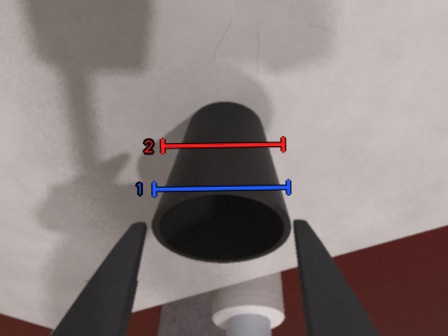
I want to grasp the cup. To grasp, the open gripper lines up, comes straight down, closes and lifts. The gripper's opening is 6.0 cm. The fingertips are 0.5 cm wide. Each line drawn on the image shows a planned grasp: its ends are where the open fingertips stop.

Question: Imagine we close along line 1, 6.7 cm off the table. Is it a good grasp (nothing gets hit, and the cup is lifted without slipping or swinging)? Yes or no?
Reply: No
